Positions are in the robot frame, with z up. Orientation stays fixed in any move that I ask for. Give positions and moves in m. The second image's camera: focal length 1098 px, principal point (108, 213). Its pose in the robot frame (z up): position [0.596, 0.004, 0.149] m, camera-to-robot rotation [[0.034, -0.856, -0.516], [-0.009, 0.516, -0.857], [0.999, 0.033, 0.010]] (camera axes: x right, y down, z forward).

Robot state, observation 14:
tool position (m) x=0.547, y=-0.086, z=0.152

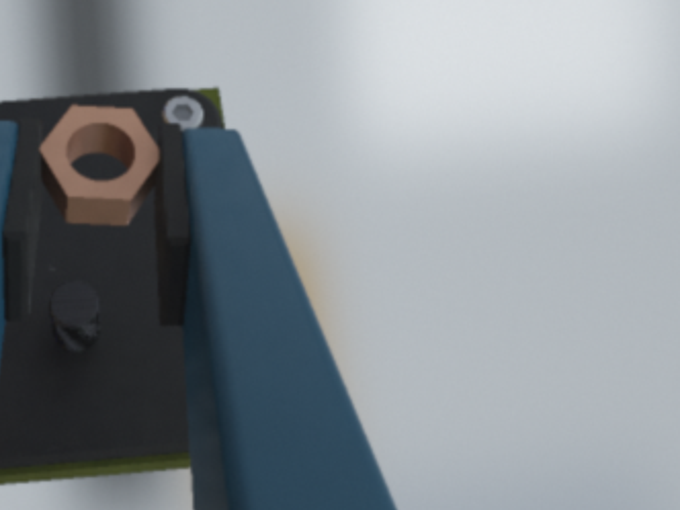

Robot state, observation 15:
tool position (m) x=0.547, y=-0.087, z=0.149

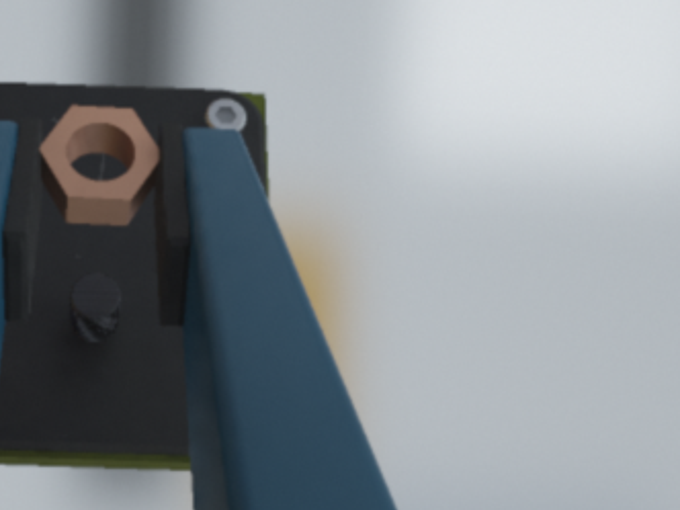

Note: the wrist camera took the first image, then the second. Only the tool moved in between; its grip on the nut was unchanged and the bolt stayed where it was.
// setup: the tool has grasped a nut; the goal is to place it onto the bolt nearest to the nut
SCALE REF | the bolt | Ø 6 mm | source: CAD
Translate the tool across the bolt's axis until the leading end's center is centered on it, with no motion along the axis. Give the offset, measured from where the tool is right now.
x=-0.001, y=0.001, z=0.000
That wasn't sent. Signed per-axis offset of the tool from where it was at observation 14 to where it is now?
x=0.000, y=-0.001, z=-0.003
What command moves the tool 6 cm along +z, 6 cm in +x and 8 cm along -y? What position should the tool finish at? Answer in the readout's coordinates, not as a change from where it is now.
x=0.607, y=-0.167, z=0.209
